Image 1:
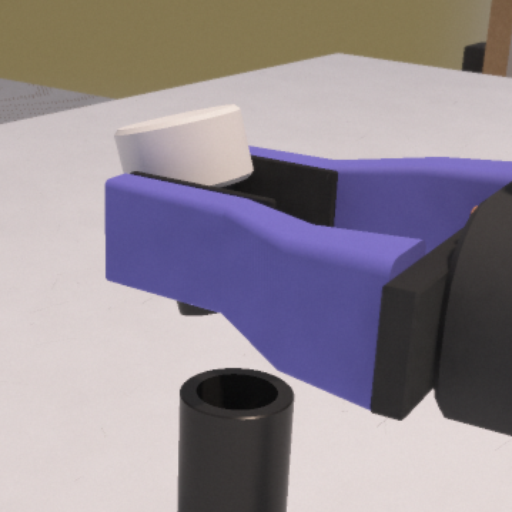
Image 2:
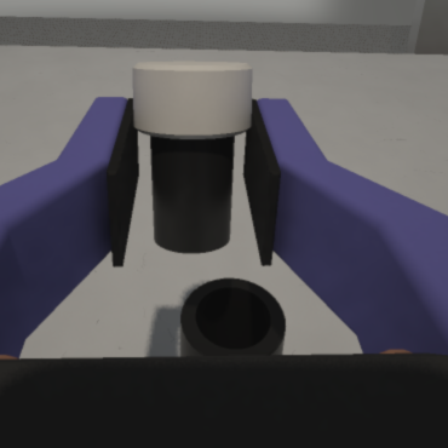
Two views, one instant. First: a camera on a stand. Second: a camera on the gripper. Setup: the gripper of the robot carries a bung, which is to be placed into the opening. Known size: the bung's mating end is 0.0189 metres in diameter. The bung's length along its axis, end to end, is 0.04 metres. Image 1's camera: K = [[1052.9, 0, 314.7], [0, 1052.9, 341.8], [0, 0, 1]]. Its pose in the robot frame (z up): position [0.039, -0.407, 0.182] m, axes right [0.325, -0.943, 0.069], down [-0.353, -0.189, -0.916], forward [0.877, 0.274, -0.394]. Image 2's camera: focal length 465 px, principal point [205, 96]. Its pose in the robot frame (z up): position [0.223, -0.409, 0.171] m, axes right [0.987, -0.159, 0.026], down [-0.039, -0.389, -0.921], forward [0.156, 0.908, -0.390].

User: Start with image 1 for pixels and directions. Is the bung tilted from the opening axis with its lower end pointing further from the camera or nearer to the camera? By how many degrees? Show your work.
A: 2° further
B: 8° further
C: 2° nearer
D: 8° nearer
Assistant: If it were straight, the bung would be seen about 69° from end-on
It's seen about 77° from end-on
Its top leans 77 - 69 = 8° further from the camera, so its lower end points nearer to the camera
Answer: D

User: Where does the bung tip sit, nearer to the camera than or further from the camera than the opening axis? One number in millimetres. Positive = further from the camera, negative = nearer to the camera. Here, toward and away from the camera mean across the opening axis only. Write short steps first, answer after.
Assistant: Image 1: lower end at [219, 303], opening at [237, 391]
Image 2: lower end at [192, 236], opening at [233, 316]
Let g be the gap along the axis, d the offset away from image 1's camera, and s the offset to the right in image 1
s ≈ -4.8 mm
In image 1 it looks 18.9 mm out along the axis: 0.9 g + 0.44 d = 18.9
In image 2 it looks -10.6 mm across the axis (right is positive): 0.79 d + 0.61 s = -10.6
Solving: g = 25.7 mm, d = -9.7 mm
Answer: -9.7

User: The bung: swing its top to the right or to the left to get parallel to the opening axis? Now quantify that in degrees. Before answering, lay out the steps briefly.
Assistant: Lower end at [219, 303]
30 mm back along its center line: [187, 166]
If it were straight, that would be at [224, 166]
The difference has a component of 37.3 px to the left
At about 4.87 px/mm, that's 37.3 / 4.87 = 7.7 mm
Its top leans asin(7.7 / 30) = 15° that way, so its lower end points to the right
Answer: Right, 15°
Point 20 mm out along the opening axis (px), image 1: [240, 312]
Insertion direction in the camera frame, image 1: [-0.07, 0.92, 0.39]
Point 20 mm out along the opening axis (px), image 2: [237, 254]
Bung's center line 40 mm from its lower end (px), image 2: [192, 64]
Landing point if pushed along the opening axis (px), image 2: [190, 318]
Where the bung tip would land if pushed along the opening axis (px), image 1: [215, 409]

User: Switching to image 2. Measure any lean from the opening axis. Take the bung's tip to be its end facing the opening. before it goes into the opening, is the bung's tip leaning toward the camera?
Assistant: yes

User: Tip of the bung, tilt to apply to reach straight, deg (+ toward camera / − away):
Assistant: -17°

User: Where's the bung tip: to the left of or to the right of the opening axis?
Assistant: Left

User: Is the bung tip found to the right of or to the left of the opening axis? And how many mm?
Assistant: Left, 10.7 mm
